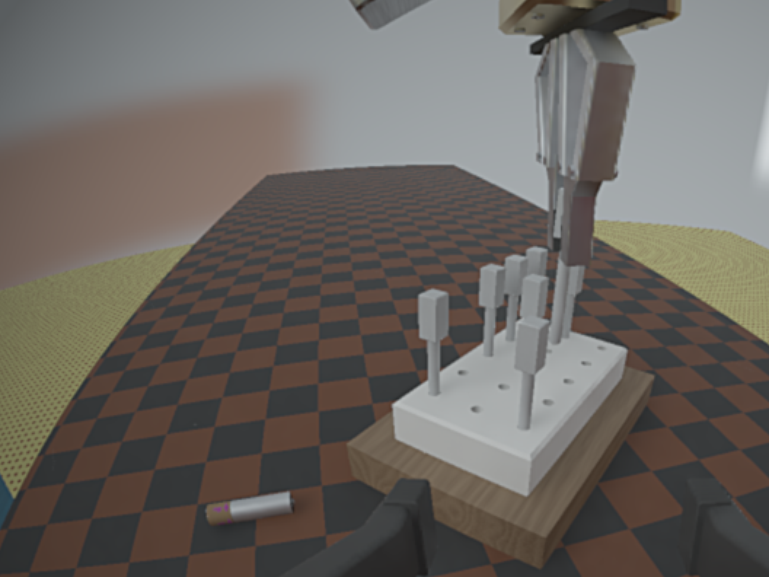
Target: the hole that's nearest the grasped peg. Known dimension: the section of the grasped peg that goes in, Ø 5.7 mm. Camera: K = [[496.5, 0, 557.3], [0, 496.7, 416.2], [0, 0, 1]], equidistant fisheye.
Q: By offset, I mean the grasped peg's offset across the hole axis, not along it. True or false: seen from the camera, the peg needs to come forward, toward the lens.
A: True
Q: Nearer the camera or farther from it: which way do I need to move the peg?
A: Nearer the camera.
